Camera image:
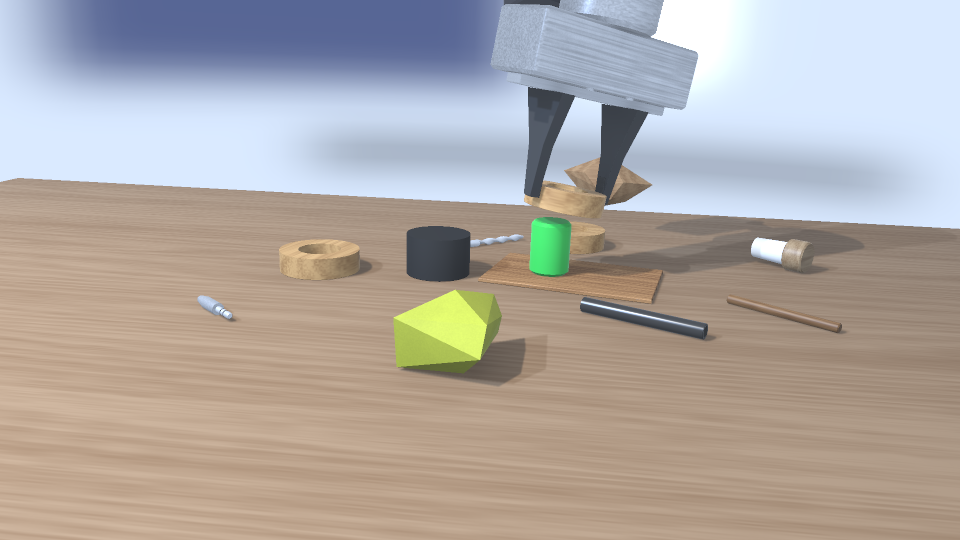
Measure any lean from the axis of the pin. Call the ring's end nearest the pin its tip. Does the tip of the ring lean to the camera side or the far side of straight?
It leans to the camera side, by 4°.
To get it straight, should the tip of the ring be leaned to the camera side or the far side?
Lean it 4° to the far side.
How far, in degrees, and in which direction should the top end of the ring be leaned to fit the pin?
9° to the left
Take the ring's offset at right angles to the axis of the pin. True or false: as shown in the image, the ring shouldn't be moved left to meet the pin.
False
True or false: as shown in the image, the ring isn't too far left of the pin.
True
